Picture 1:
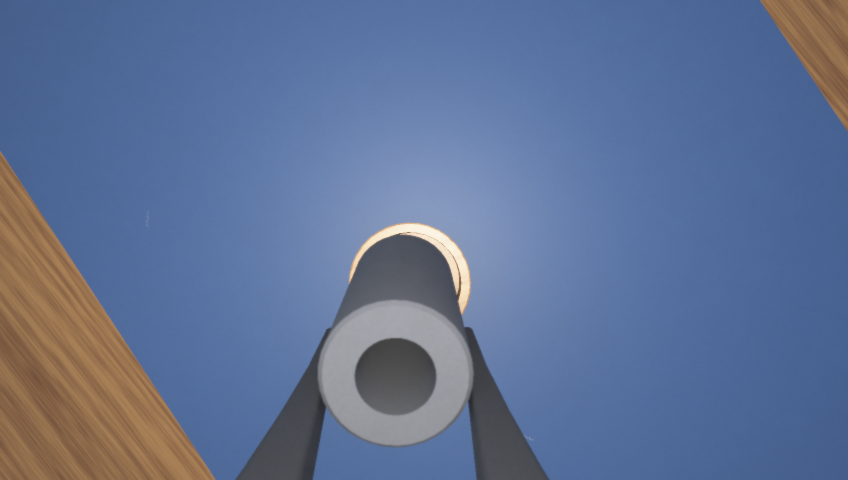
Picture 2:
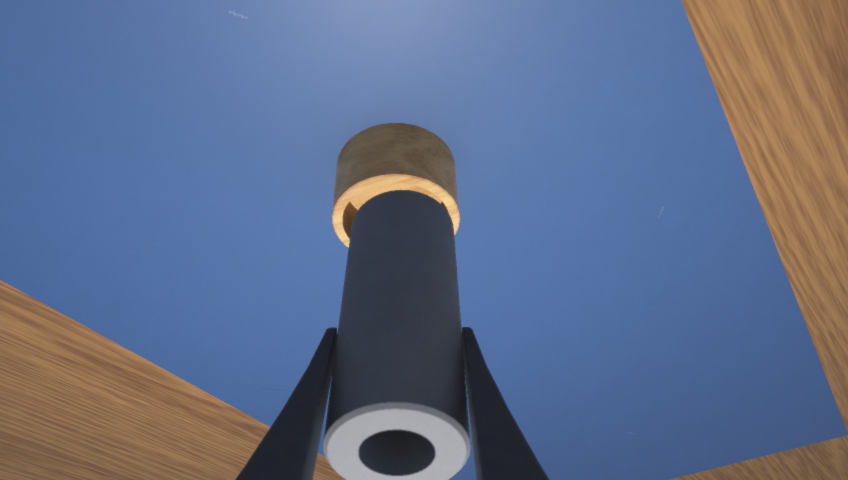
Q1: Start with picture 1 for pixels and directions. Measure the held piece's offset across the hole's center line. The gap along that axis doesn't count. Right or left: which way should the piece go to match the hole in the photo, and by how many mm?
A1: Right, 1.8 mm
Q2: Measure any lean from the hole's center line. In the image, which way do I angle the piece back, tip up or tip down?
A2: Tip down
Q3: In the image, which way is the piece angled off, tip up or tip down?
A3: Tip up
